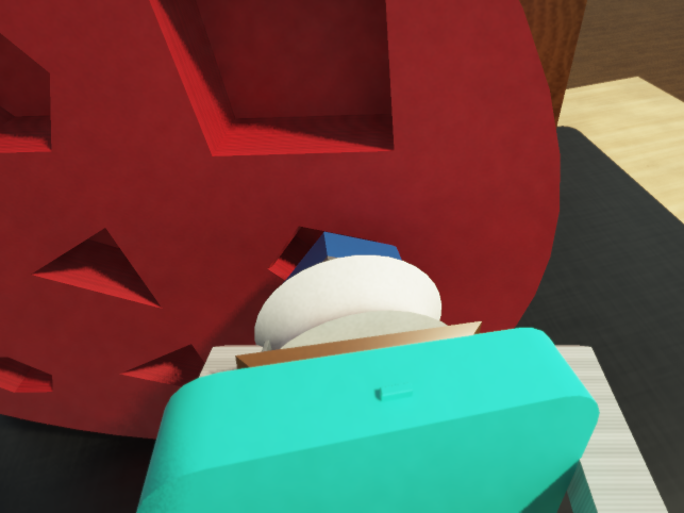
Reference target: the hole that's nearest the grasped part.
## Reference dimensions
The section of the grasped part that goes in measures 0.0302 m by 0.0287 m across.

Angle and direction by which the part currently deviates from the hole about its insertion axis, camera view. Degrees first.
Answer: 7.9° clockwise

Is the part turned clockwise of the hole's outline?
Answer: Yes.

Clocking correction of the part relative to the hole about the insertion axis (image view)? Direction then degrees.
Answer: CCW 7.9 deg

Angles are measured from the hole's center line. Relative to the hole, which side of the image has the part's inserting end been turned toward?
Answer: Left

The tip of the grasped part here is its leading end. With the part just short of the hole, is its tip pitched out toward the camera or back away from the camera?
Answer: Back away from the camera

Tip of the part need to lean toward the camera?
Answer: Yes

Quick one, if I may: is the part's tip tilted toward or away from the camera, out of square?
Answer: Away

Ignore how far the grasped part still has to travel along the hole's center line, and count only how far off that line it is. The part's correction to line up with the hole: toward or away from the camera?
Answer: Away

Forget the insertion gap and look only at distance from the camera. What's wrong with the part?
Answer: Too close to the camera.

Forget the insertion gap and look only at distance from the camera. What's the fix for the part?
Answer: Move it away from the camera.

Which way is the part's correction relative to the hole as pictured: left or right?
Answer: Left

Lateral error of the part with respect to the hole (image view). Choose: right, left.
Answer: Right
